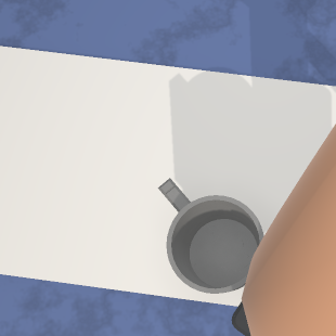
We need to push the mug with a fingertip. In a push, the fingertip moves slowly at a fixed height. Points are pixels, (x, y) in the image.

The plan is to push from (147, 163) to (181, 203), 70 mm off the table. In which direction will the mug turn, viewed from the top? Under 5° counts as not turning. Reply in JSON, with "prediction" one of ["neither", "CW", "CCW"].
{"prediction": "neither"}
